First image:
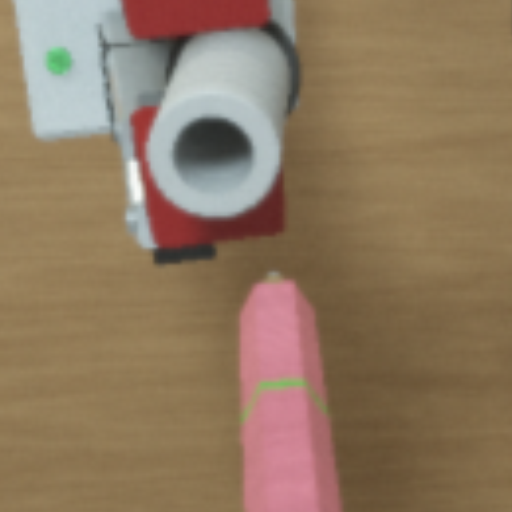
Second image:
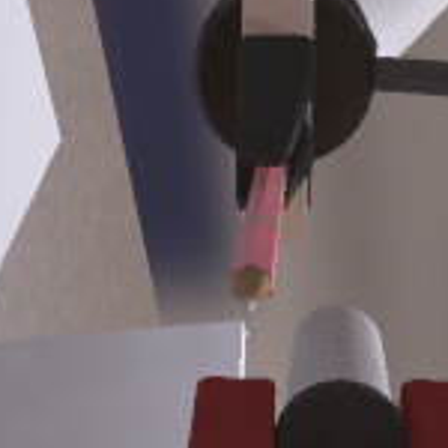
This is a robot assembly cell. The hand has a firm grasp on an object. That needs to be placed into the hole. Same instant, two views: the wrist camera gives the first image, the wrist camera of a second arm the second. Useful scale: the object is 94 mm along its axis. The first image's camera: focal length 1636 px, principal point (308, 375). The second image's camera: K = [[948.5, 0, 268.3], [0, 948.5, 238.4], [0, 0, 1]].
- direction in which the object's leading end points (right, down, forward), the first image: [-0.05, -0.42, 0.91]

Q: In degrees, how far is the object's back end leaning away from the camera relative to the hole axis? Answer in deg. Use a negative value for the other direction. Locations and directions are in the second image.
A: -4

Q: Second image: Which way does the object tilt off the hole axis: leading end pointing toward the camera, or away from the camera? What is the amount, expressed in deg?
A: 4° away
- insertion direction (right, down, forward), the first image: [0.03, -0.43, 0.90]

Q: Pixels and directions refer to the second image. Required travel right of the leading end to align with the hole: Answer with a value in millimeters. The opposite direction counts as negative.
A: +15.8

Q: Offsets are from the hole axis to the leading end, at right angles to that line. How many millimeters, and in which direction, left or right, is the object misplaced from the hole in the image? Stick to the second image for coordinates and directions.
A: 15.8 mm, left
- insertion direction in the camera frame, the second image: [-0.05, 0.27, -0.96]
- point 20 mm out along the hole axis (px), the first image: (198, 212)

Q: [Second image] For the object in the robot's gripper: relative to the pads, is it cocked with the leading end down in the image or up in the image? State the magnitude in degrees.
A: 0°
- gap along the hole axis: 0.2 mm
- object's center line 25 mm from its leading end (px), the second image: (256, 258)
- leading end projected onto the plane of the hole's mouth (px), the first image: (273, 275)
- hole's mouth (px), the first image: (213, 155)
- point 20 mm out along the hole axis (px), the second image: (334, 307)
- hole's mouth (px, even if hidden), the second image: (335, 346)
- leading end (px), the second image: (246, 310)
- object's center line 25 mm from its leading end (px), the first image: (280, 360)
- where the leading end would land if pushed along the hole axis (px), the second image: (246, 311)
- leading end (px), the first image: (273, 276)

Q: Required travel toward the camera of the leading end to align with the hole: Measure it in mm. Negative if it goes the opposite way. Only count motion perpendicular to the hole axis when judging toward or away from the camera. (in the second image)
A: -5.2

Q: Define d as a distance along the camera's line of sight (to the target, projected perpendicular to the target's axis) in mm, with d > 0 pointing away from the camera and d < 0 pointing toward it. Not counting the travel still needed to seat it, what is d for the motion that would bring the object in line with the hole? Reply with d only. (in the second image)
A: 5.2
